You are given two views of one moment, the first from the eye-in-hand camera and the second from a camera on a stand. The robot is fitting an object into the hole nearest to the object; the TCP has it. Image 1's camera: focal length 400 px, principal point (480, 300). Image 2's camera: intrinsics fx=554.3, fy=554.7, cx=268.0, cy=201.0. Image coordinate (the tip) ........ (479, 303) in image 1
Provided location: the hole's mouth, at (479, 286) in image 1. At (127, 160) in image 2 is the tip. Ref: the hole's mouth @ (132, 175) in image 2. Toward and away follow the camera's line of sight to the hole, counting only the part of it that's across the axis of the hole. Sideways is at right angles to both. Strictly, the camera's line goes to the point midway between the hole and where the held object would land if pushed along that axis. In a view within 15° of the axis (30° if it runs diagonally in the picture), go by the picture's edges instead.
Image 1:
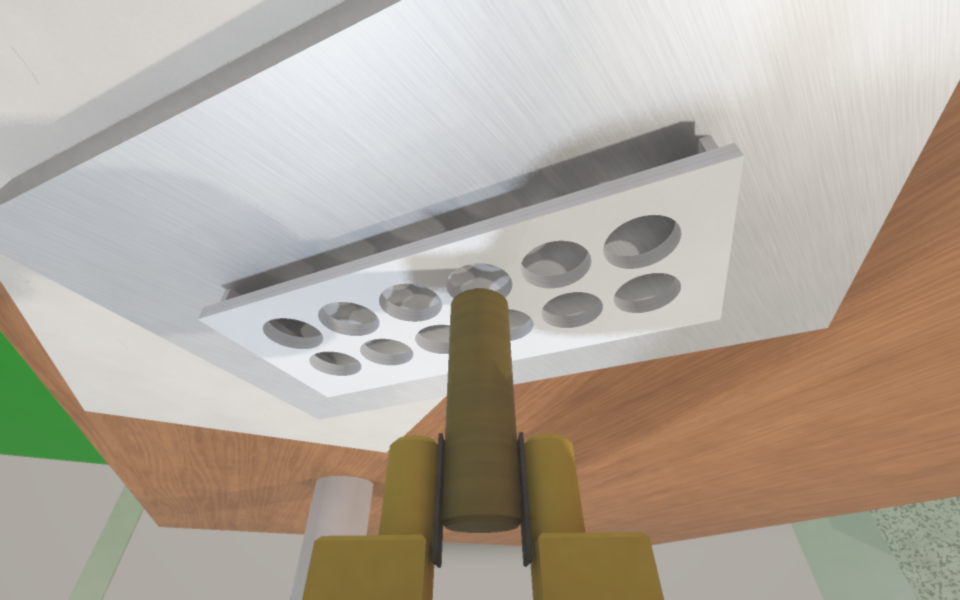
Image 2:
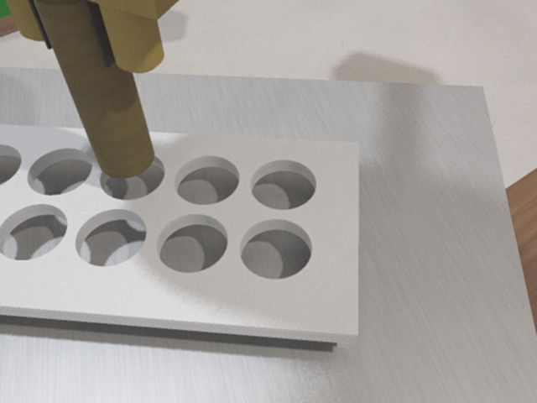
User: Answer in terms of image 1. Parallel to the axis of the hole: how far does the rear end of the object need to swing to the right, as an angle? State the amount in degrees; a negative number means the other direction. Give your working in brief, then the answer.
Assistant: Tip at (479, 303)
50 mm back along its center line: (481, 459)
If it were straight, that would be at (481, 459)
The difference has a component of 0.0 px to the left
At about 3.91 px/mm, that's 0.0 / 3.91 = 0.0 mm
Its rear end leans asin(0.0 / 50) = 0° that way
Answer: 0
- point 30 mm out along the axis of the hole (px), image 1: (480, 363)
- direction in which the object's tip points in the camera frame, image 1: [-0.01, -0.79, 0.61]
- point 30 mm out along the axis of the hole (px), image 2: (111, 110)
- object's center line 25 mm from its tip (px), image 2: (108, 103)
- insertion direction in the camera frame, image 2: [0.03, 0.63, 0.77]
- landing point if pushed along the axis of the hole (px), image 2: (132, 175)
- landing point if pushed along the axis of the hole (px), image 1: (479, 286)
